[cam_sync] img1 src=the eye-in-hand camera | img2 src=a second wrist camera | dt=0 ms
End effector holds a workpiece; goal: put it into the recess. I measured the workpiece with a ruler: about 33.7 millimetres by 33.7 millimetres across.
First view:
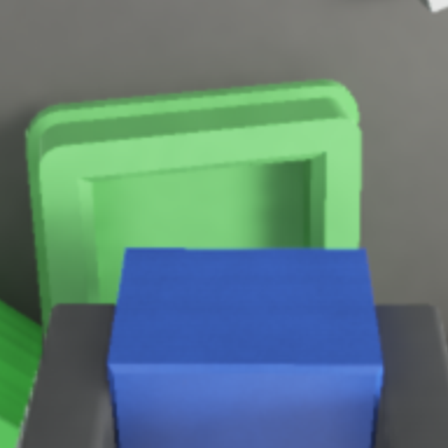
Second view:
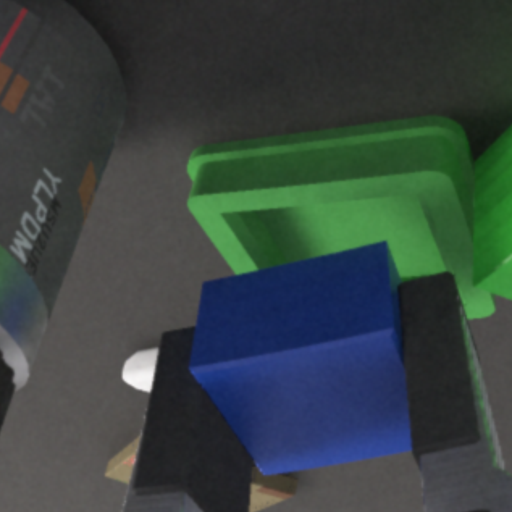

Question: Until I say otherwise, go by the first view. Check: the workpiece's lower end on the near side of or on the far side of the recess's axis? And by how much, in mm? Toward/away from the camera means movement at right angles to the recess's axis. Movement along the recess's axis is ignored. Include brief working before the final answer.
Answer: The first view: leading end at (245, 329), recess at (208, 273)
The second view: leading end at (322, 321), recess at (349, 263)
Let g be the gap along the axis, d the offset away from the first view's camera, and s the offset to the right in the first view
s ≈ 2.9 mm
In the first view it looks 9.4 mm out along the axis: 0.57 g + 0.82 d - 0.01 s = 9.4
In the second view it looks 11.5 mm out along the axis: 0.84 g - 0.45 d + 0.3 s = 11.5
Solving: g = 13.7 mm, d = 2.0 mm
=> far side, 2.0 mm
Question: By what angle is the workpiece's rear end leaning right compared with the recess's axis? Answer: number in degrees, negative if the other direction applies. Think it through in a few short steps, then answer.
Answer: Leading end at (245, 329)
10 mm back along its center line: (245, 385)
If it were straight, that would be at (259, 374)
The difference has a component of 16.6 px left
At about 7.19 px/mm, that's 16.6 / 7.19 = 2.3 mm
Its rear end leans asin(2.3 / 10) = 13° that way, so its leading end points right
=> -13
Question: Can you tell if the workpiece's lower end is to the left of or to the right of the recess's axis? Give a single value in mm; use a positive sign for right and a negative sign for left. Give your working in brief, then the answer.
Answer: Leading end at (245, 329), recess at (208, 273)
Gap along the axis ≈ 13.7 mm
Pushed straight in, it lands at (228, 277)
Its miss has a component of 18.2 px right
Scale that way ≈ 6.24 px/mm
Offset = 18.2 / 6.24 = 2.9 mm
=> 2.9
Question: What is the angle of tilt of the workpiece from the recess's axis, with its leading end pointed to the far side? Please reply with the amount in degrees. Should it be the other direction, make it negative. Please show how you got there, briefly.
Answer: Leading end at (245, 329)
10 mm back along its center line: (245, 385)
If it were straight, that would be at (259, 374)
The difference has a component of 7.9 px to the far side
At about 5.78 px/mm, that's 7.9 / 5.78 = 1.4 mm
Its rear end leans asin(1.4 / 10) = 8° that way, so its leading end points to the near side
=> -8
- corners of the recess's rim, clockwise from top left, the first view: (92, 188), (314, 164), (313, 348), (106, 378)
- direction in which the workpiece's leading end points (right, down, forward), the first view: [0.01, -0.48, 0.88]
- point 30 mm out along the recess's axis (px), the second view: (329, 402)
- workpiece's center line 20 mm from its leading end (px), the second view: (321, 406)
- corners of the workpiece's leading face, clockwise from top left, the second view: (208, 280), (383, 241), (426, 355), (270, 386)
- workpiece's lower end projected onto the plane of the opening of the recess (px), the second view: (331, 261)
